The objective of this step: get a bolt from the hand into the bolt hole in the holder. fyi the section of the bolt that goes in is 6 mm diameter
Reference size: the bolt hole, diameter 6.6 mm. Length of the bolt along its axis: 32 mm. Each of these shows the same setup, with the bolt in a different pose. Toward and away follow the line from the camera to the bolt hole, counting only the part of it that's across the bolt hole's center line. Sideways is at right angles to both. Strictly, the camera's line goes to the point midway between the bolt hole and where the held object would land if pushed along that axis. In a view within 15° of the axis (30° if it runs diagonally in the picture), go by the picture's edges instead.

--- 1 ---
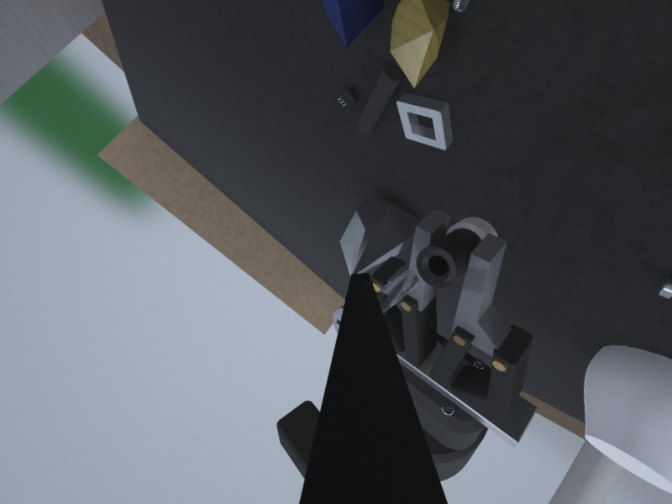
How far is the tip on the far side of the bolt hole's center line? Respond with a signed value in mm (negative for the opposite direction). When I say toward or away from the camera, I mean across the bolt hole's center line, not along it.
+10

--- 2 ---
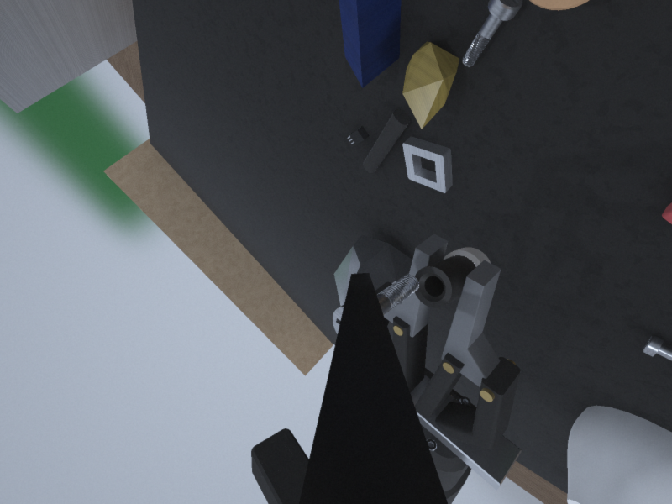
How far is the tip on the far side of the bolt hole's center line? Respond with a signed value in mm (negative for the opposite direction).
+5
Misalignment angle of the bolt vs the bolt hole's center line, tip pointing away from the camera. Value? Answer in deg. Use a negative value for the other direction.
-5

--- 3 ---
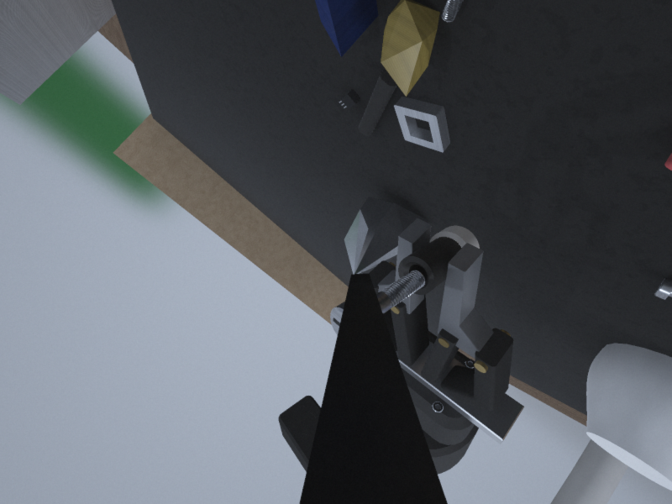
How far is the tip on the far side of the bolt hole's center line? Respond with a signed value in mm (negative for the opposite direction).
-1
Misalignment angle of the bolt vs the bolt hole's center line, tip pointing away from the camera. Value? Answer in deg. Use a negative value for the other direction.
-6

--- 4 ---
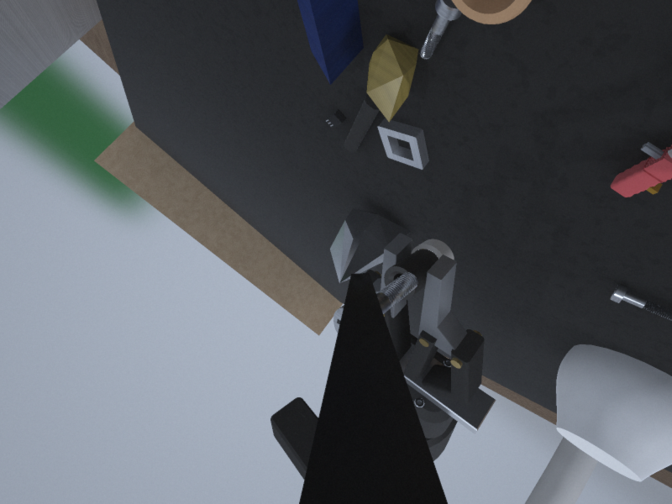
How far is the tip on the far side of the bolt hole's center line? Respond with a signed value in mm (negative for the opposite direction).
-13

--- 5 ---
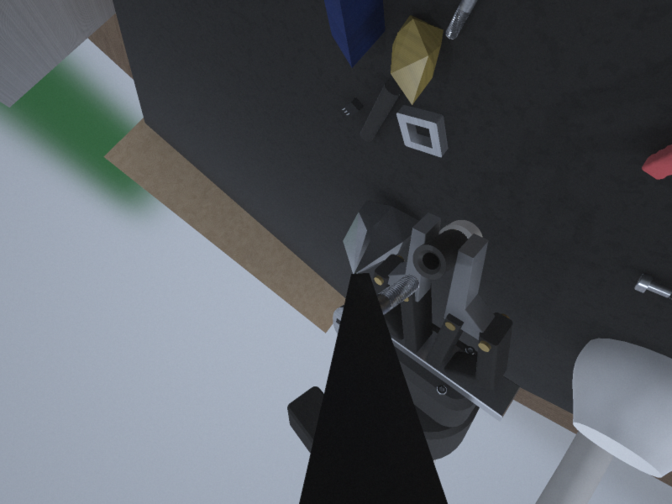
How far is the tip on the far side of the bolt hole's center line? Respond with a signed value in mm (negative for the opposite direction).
-2
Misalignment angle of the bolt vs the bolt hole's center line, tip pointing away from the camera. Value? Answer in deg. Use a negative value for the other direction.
0

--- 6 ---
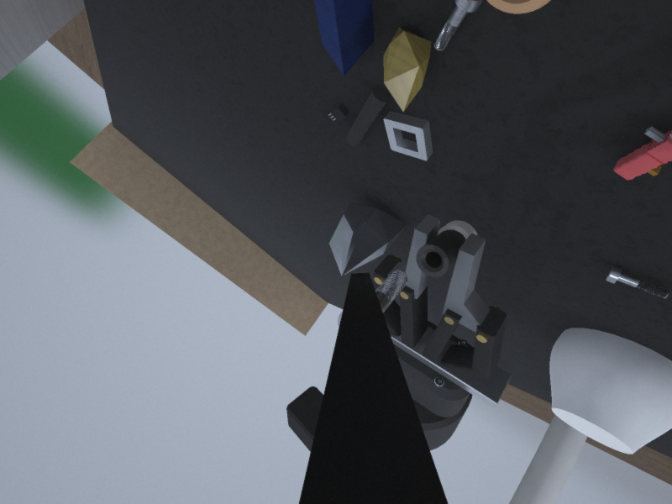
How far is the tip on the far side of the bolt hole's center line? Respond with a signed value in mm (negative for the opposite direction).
-3
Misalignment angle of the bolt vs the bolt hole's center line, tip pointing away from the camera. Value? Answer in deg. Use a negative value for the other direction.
+5

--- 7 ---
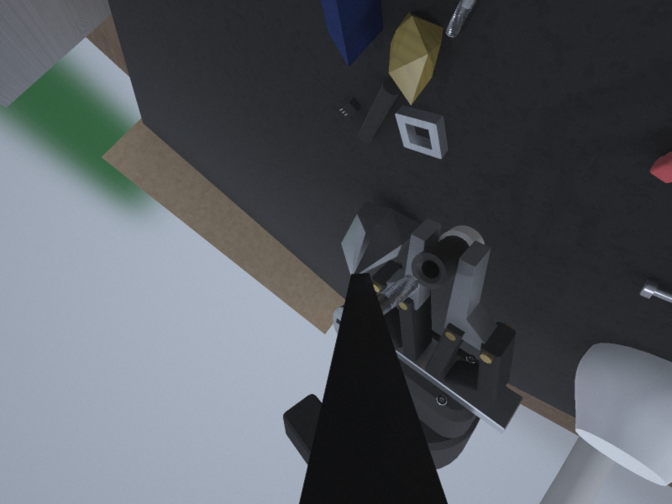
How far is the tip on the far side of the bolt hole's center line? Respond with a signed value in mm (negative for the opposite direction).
0
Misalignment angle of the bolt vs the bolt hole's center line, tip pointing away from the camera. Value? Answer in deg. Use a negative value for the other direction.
0

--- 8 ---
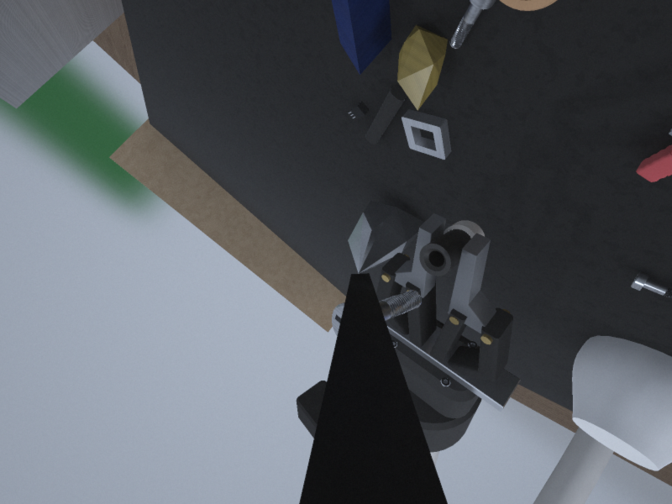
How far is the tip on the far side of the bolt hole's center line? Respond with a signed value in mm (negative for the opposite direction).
-4
